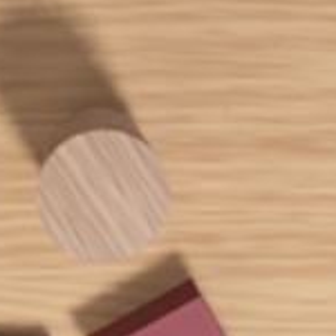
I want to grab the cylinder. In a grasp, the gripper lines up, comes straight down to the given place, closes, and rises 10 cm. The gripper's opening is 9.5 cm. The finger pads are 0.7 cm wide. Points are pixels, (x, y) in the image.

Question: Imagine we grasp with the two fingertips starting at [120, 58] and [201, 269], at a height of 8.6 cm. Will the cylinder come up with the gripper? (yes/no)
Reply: no
